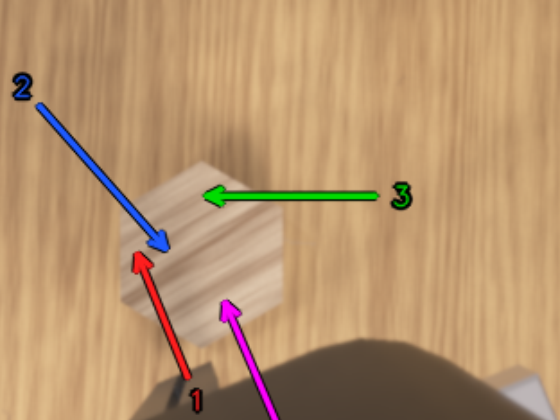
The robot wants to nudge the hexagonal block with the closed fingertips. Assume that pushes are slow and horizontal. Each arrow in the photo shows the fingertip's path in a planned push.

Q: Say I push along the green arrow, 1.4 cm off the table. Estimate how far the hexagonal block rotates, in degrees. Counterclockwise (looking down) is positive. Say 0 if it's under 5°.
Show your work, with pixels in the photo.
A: The push goes from (375, 195) to (207, 196).
In the photo, it goes mostly left.
The center of mass is at (203, 252).
The push's line passes above the center of mass.
Pushing left, above the center of mass, turns it counterclockwise.
Answer: 37
